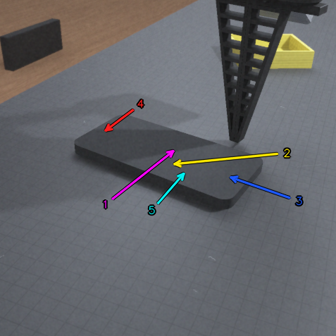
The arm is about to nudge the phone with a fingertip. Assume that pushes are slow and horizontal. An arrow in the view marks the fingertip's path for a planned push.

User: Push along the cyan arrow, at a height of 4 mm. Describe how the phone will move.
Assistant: It slides, and turns counterclockwise by about 10° (seen from above).
